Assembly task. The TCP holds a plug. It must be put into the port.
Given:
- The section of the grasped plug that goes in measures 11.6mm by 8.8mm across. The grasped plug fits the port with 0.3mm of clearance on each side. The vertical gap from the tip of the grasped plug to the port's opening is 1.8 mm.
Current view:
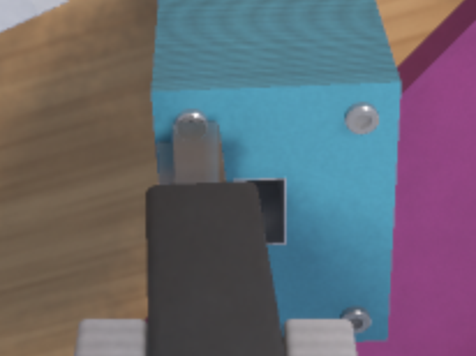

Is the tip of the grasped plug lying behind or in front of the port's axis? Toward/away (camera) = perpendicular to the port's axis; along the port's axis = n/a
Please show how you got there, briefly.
Tip at (195, 154), port at (260, 212)
Gap along the axis ≈ 1.8 mm
Pushed straight in, it lands at (195, 146)
Its miss has a component of 67.7 px toward the viewer
Scale that way ≈ 5.38 px/mm
Offset = 67.7 / 5.38 = 12.6 mm
Final answer: in front

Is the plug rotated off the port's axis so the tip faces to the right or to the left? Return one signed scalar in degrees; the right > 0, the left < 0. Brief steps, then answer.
Tip at (195, 154)
30 mm back along its center line: (209, 303)
If it were straight, that would be at (194, 301)
The difference has a component of 15.0 px to the right
At about 8.31 px/mm, that's 15.0 / 8.31 = 1.8 mm
Its rear end leans asin(1.8 / 30) = 3° that way, so its tip points to the left
Final answer: -3
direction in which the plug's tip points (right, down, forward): [-0.07, -0.49, 0.87]
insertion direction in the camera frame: [-0.01, -0.48, 0.88]
